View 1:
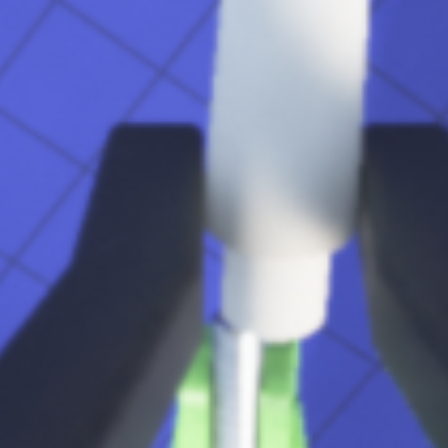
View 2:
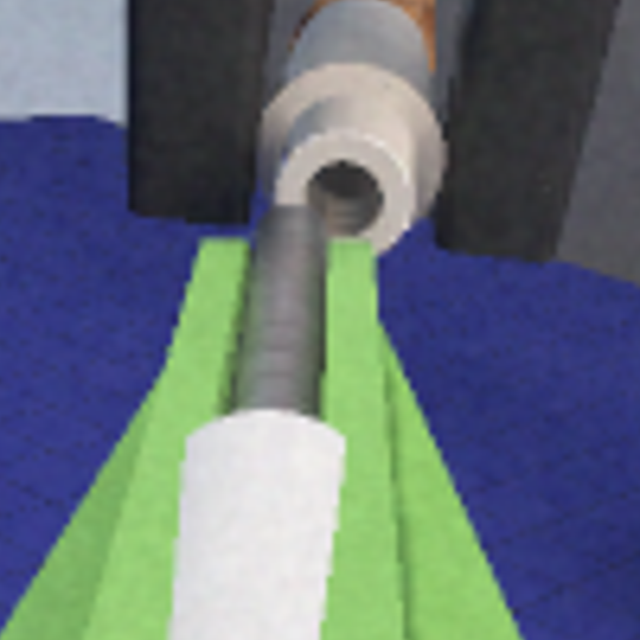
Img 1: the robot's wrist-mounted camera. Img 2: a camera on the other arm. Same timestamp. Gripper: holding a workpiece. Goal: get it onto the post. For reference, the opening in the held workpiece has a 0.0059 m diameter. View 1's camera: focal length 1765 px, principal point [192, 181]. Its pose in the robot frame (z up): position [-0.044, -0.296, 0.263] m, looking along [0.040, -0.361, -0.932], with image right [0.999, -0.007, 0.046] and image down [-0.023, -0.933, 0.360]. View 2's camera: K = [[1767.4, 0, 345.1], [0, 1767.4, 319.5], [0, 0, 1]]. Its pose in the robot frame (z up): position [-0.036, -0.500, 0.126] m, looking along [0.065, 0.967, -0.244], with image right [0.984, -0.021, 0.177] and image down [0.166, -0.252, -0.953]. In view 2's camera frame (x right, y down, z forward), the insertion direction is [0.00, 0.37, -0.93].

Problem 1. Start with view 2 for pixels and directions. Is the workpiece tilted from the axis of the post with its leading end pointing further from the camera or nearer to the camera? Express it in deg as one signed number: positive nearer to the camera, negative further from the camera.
0
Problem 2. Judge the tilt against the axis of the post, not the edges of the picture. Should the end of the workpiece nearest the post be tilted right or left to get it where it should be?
right
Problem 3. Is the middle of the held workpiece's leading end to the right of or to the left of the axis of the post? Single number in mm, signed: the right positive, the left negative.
+3.6
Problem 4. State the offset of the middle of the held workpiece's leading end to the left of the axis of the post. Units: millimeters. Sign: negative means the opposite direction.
-3.6
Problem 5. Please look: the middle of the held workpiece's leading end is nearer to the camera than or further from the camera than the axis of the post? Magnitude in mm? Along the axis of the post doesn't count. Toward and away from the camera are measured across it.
2.4 mm nearer
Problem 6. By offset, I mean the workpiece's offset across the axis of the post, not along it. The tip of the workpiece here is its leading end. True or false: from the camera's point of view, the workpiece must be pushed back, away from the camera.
True
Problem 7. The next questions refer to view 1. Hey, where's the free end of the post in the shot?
[237, 317]
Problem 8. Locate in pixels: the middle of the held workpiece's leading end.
[272, 313]
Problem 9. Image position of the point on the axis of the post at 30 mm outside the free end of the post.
[241, 52]
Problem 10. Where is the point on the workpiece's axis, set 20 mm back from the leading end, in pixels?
[284, 138]
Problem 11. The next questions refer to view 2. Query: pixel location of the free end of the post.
[291, 238]
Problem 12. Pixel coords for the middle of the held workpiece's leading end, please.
[343, 199]
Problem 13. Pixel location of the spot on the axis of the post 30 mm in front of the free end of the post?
[301, 129]
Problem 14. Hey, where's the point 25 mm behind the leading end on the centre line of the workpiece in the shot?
[354, 111]
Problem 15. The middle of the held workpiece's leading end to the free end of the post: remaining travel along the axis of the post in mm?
2.3 mm
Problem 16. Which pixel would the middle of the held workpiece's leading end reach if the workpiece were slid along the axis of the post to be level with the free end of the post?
[343, 209]
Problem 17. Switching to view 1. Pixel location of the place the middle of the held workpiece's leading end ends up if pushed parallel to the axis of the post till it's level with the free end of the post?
[271, 331]
